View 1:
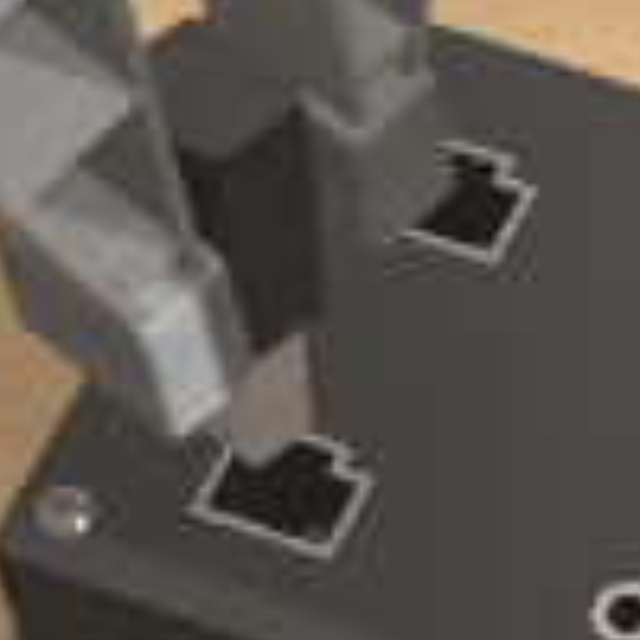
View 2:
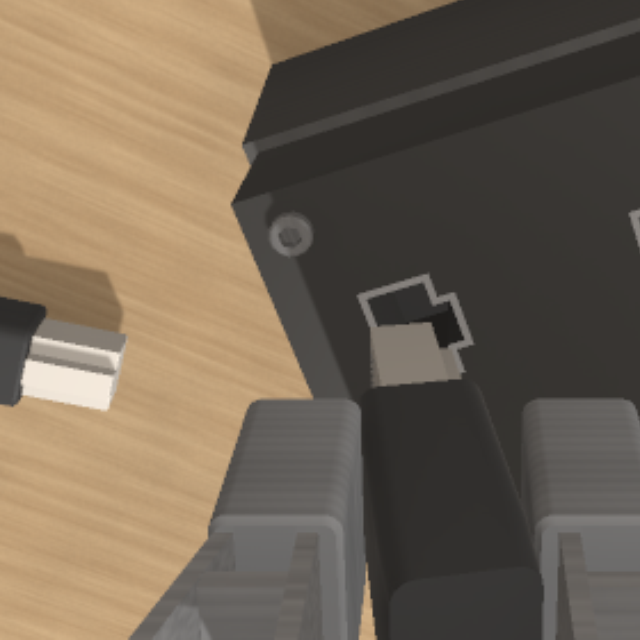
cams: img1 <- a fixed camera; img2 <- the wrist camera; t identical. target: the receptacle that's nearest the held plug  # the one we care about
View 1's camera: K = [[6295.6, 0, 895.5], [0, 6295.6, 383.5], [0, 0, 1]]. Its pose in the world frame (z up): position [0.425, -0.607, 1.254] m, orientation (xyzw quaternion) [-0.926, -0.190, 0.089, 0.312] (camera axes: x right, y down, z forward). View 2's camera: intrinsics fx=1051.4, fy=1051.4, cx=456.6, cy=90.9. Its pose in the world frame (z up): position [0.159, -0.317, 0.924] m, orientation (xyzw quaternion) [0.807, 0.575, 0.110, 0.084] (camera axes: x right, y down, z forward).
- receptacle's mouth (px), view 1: (282,495)

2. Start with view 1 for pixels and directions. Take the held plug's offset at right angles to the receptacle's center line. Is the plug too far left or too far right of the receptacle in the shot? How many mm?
Left, 1.6 mm

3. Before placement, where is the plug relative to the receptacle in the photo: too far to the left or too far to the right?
It's too far to the left.
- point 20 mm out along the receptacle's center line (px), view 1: (244,371)
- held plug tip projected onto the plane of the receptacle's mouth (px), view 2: (406,318)
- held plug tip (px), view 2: (401,371)
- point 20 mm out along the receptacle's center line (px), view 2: (403,433)
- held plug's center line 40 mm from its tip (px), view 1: (203,94)
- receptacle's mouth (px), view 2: (411,333)
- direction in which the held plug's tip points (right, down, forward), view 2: [-0.17, -0.25, 0.95]

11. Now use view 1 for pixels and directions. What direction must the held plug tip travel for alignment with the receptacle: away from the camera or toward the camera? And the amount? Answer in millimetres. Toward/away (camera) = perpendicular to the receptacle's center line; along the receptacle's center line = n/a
toward, 1.5 mm
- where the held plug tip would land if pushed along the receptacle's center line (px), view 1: (260,487)
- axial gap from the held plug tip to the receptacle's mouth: 11.8 mm
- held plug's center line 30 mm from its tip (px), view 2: (444,556)
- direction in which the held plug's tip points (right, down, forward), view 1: [-0.01, 0.67, 0.75]

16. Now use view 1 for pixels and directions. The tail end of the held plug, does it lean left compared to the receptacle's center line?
no

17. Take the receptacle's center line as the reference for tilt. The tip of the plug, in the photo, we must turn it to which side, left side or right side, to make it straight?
right

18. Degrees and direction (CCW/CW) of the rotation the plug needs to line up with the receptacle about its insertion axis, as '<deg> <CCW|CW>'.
18.4 CCW

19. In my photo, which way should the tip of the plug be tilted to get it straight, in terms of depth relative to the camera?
Away from the camera

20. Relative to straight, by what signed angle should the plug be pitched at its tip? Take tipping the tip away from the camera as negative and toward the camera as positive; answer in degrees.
-6.6°
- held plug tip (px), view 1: (238,415)
